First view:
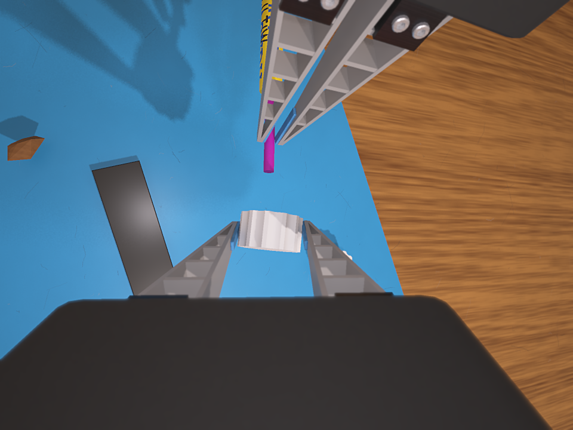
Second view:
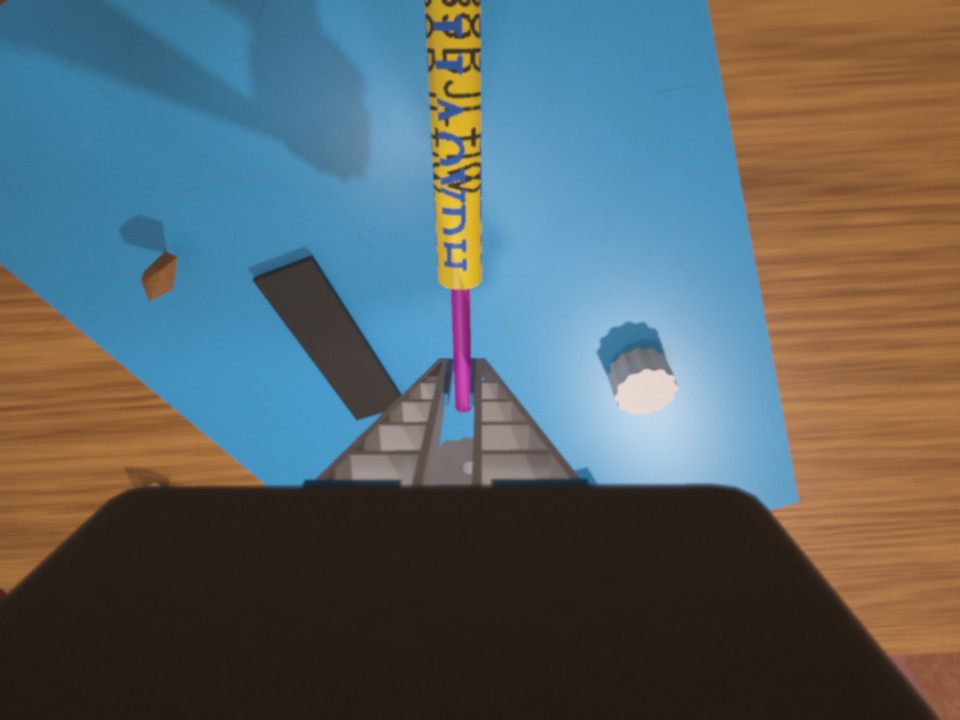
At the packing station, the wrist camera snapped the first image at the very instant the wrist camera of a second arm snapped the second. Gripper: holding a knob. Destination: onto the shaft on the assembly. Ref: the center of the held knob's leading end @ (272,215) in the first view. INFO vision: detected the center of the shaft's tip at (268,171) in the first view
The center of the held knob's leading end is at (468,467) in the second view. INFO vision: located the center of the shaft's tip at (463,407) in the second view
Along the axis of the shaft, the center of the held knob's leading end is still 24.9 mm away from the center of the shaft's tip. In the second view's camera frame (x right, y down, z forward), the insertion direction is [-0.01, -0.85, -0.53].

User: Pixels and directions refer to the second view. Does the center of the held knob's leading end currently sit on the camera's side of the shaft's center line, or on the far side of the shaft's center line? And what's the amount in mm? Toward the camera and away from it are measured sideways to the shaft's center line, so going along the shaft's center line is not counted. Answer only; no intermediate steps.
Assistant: 3.1 mm to the camera's side
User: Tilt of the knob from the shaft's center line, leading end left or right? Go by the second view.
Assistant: right
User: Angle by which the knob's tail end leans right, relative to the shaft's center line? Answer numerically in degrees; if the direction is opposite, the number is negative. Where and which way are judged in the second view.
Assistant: -4.3
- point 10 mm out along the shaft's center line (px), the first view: (268,189)
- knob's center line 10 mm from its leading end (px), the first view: (270,234)
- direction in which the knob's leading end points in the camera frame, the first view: [0.10, -0.99, 0.14]
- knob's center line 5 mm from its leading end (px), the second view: (468,477)
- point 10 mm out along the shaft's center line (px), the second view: (464,430)
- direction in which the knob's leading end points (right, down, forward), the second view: [0.07, -0.83, -0.55]
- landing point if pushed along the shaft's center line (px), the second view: (467,412)
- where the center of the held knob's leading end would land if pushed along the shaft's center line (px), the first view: (273,170)
